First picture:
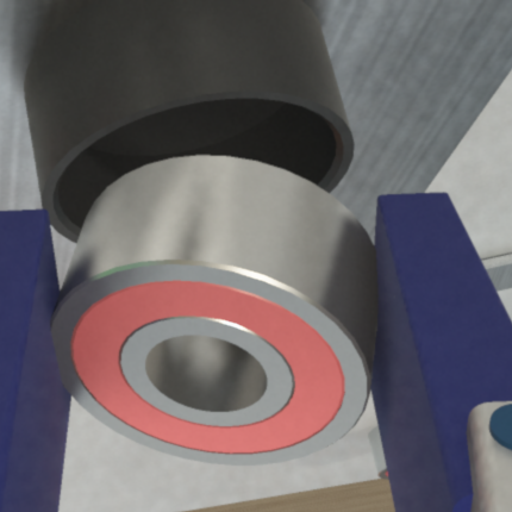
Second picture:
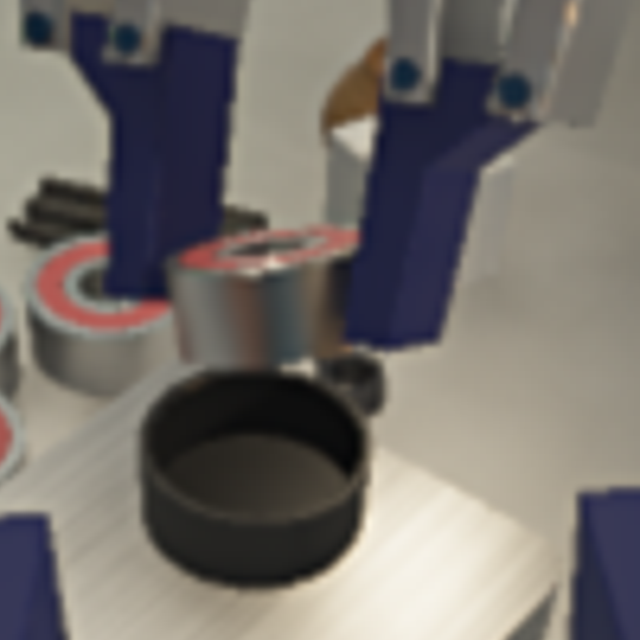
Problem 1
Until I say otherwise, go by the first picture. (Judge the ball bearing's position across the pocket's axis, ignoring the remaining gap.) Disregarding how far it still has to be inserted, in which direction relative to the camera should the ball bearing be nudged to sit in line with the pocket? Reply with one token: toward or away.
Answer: away

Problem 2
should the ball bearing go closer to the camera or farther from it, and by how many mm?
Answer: farther from the camera, 7 mm

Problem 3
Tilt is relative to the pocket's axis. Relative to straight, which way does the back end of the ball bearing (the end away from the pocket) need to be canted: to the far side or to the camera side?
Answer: Far side

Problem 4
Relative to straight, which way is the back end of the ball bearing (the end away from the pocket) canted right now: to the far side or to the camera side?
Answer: Camera side

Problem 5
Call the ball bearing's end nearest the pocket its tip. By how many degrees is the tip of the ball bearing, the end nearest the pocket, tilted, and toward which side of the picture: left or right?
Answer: 18.7° to the right

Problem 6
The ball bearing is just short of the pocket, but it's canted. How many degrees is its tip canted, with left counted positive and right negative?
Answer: -18.7°

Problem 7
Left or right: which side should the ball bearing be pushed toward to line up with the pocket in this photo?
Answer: left

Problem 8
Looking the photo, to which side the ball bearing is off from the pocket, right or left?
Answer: Right

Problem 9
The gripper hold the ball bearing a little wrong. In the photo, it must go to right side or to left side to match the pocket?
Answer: Left side
